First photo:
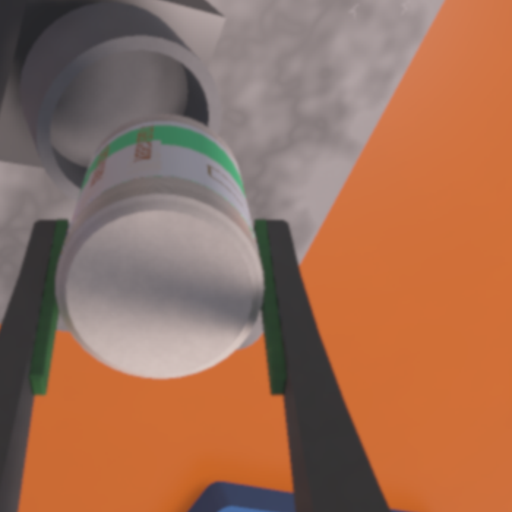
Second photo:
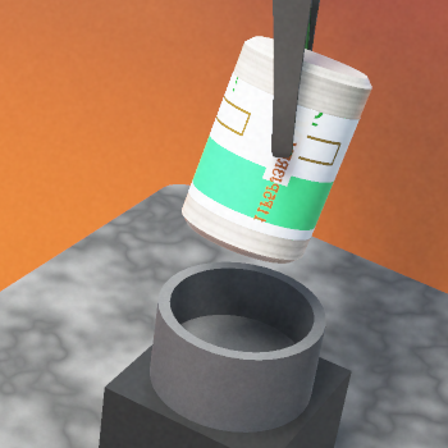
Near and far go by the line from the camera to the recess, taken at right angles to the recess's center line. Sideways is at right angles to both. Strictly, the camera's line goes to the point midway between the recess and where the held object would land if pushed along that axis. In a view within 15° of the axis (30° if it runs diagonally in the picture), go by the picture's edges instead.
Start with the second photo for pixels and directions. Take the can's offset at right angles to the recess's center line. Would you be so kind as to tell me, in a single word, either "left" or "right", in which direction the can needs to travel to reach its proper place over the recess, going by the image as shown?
right

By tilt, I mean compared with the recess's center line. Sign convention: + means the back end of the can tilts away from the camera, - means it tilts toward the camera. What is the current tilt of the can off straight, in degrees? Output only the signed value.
+17

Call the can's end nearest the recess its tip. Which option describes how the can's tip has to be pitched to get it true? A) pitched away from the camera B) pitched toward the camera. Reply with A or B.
A

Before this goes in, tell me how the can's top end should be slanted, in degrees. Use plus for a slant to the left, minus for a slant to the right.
+12°

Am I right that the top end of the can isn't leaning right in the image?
No
